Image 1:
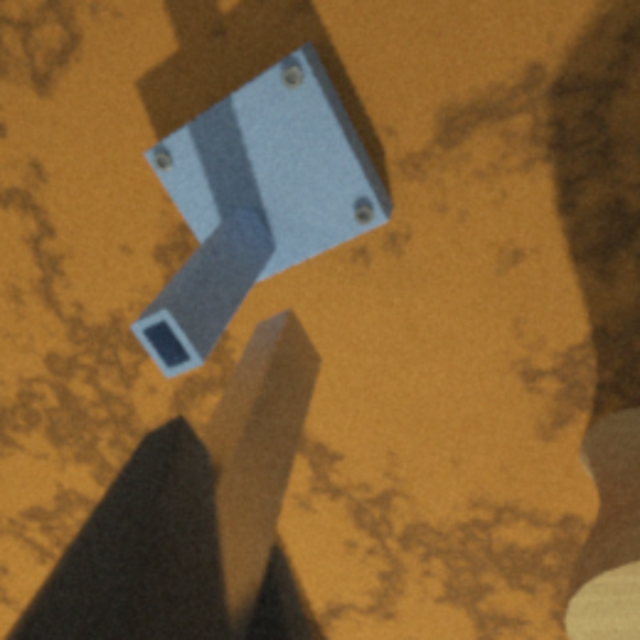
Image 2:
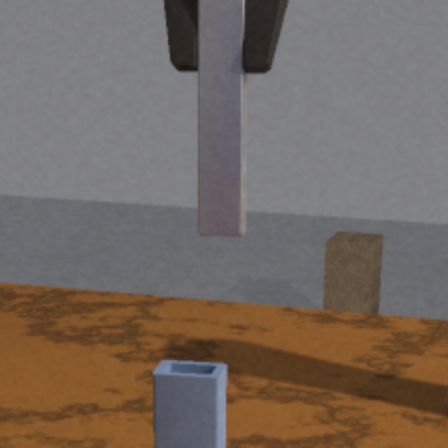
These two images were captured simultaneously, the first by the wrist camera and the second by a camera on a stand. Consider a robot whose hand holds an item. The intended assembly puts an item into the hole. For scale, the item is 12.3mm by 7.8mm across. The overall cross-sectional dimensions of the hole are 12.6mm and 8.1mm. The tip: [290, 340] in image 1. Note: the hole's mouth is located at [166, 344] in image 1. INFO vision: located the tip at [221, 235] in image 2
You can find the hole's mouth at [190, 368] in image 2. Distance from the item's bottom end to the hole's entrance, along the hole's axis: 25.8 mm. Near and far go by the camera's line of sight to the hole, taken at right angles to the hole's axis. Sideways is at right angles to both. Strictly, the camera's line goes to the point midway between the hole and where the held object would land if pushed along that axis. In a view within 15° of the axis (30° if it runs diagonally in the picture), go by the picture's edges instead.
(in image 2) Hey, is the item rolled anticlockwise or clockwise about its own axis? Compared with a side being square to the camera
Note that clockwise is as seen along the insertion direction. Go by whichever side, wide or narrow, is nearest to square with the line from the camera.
clockwise
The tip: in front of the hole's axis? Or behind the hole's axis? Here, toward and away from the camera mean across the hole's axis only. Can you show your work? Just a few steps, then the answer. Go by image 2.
Image 2: tip at [221, 235], hole at [190, 368]
Image 1: tip at [290, 340], hole at [166, 344]
Let g be the gap along the axis, d the offset away from image 2's camera, and s the offset to the right in image 2
s ≈ 8.4 mm
In image 2 it looks 37.3 mm out along the axis: 0.96 g + 0.29 d = 37.3
In image 1 it looks -14.6 mm out along the axis: 0.64 g - 0.75 d + 0.17 s = -14.6
Solving: g = 25.8 mm, d = 43.4 mm
Answer: behind
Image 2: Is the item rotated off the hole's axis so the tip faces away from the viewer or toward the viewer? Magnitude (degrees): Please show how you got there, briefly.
If it were straight, the item would be seen about 79° from end-on
It's seen about 85° from end-on
Its back end leans 85 - 79 = 6° away from the viewer, so its tip points toward the viewer
Answer: 6° toward
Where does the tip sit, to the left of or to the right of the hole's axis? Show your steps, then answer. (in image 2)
Tip at [221, 235], hole at [190, 368]
Gap along the axis ≈ 25.8 mm
Pushed straight in, it lands at [221, 324]
Its miss has a component of 30.8 px to the right
Scale that way ≈ 3.65 px/mm
Offset = 30.8 / 3.65 = 8.4 mm
Answer: right
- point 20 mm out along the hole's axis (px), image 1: [133, 389]
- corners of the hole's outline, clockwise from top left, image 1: [141, 330], [164, 319], [192, 359], [168, 369]
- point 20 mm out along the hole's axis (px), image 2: [189, 291]
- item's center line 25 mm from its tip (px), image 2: [222, 142]
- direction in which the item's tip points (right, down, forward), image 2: [-0.01, 0.95, 0.31]
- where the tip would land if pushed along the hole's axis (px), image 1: [319, 280]
